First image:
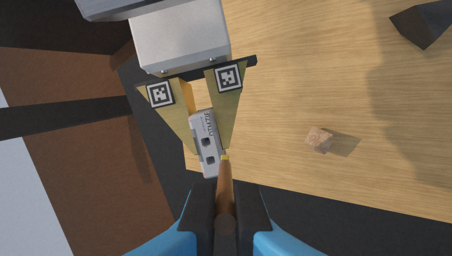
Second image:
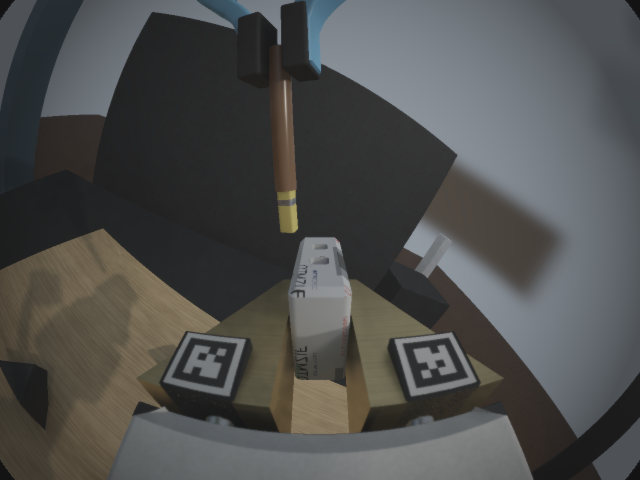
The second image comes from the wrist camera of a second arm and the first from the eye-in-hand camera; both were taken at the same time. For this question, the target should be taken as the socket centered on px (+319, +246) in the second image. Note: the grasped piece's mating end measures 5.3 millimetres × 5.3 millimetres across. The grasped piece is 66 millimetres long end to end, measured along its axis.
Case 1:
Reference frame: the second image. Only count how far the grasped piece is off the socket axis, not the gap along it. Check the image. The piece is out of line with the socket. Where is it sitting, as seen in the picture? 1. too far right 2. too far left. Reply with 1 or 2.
2
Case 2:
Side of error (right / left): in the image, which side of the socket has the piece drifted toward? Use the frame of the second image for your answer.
Left
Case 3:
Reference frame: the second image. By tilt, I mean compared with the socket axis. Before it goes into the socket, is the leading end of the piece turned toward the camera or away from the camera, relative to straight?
away
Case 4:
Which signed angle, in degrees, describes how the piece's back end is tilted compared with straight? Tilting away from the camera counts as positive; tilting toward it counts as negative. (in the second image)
-2°
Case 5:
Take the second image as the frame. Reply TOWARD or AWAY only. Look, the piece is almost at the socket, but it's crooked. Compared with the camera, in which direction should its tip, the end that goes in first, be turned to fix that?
TOWARD
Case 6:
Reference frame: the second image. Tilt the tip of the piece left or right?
Left
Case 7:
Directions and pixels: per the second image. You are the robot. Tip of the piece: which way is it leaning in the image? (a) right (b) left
a
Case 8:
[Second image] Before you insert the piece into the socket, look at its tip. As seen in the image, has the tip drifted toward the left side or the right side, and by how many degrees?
The right side, 3 degrees
